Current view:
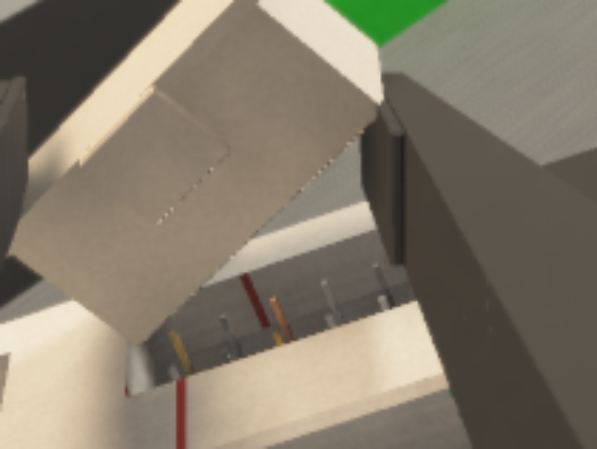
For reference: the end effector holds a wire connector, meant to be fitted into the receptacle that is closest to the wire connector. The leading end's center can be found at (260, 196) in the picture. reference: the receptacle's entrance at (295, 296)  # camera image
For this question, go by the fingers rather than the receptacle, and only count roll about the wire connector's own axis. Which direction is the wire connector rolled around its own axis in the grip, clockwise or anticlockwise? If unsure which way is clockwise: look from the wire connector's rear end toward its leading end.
clockwise
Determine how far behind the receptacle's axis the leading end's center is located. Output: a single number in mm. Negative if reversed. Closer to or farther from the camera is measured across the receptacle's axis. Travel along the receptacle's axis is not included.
+4.5
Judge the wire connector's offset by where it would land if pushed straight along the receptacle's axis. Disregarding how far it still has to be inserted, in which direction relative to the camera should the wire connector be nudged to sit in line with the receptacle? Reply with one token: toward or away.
toward
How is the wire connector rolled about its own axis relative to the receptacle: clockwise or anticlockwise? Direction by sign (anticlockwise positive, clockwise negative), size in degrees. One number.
-3
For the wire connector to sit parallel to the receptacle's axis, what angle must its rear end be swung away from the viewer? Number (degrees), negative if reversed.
-8
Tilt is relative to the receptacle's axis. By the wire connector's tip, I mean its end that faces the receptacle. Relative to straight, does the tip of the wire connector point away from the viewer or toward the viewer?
toward
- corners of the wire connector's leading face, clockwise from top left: (150, 270), (378, 47), (387, 110), (139, 348)
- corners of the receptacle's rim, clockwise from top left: (130, 311), (456, 201), (479, 280), (124, 397)
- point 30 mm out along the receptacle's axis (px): (196, 66)
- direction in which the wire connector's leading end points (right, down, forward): [0.75, 0.63, 0.20]
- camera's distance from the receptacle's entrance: 17.2 cm
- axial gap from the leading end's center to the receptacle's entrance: 10.5 mm
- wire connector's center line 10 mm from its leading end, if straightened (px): (227, 120)
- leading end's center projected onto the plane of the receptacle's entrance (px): (292, 271)
